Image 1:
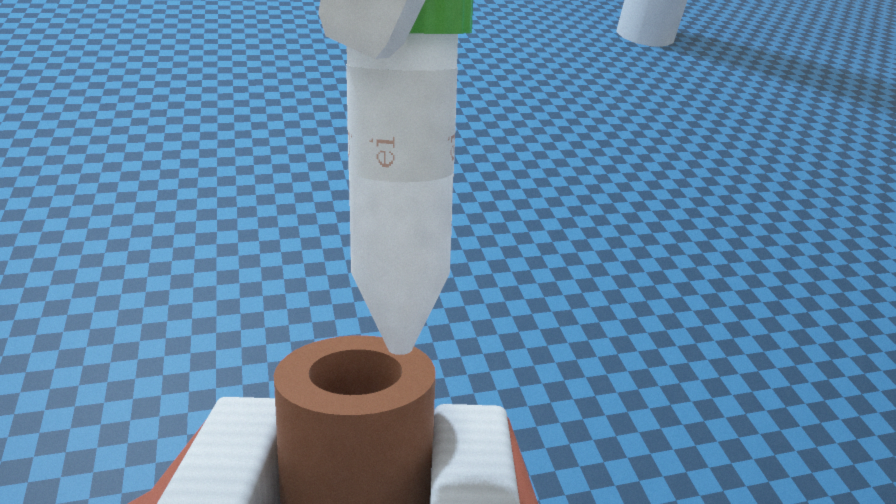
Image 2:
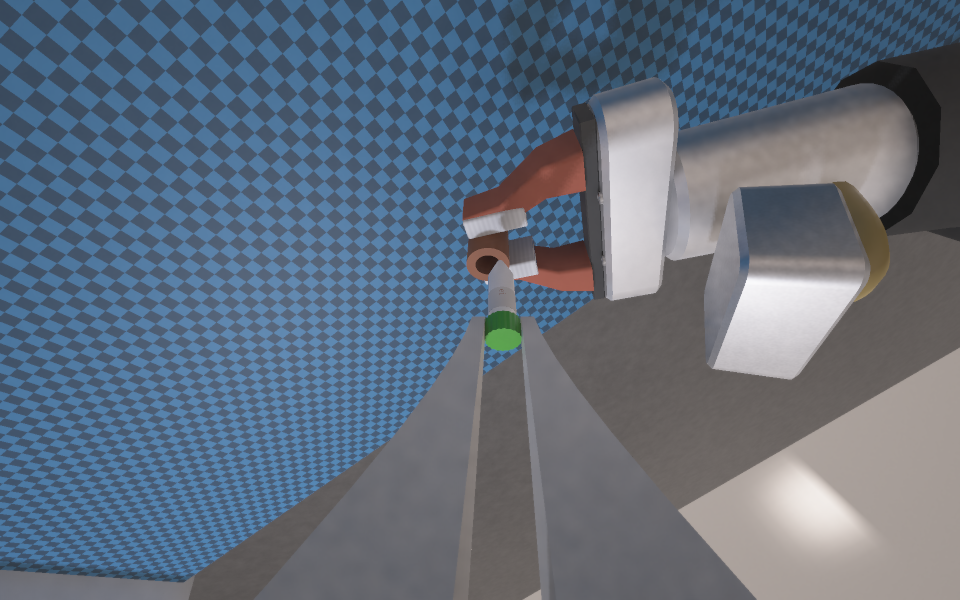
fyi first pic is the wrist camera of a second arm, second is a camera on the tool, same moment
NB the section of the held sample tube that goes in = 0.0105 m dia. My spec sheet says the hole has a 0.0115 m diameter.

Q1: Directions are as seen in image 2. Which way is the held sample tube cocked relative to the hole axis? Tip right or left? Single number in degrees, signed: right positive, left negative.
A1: -1

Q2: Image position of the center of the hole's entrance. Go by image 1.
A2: [355, 370]

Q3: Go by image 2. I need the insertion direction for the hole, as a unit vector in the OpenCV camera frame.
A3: [0.03, -0.72, 0.69]

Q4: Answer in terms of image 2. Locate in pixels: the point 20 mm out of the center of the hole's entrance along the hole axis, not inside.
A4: [487, 296]

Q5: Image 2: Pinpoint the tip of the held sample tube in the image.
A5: [500, 262]

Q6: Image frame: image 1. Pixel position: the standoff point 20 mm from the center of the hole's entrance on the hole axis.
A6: [354, 215]

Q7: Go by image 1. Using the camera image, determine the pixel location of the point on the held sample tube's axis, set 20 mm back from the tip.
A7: [401, 172]

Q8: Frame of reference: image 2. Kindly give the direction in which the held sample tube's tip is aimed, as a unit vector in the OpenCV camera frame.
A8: [0.01, -0.73, 0.69]

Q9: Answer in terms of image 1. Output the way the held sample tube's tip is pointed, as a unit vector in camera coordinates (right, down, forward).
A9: [-0.03, 0.94, 0.34]

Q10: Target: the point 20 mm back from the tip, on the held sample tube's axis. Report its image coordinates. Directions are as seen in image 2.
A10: [501, 295]

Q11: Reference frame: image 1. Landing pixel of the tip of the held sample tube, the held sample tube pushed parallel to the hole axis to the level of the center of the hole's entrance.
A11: [399, 403]

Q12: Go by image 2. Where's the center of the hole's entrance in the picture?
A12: [487, 265]

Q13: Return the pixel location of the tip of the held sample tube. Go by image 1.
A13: [400, 349]

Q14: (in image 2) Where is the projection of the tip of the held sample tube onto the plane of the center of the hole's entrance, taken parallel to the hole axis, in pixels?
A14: [500, 252]

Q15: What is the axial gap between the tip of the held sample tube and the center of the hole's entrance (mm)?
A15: 7 mm

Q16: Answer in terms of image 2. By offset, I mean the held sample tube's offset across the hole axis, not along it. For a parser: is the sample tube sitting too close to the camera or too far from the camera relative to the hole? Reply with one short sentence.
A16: It is too close to the camera.

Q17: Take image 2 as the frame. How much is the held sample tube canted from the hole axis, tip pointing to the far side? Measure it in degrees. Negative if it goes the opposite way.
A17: 0

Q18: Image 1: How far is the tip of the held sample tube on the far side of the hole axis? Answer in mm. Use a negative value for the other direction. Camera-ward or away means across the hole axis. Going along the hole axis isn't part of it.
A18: -8

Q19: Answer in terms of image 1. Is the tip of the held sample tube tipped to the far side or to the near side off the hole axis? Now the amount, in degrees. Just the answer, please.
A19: far side, 1°

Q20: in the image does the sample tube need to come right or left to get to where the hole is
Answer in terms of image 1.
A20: left

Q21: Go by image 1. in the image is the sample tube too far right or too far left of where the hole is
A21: too far right
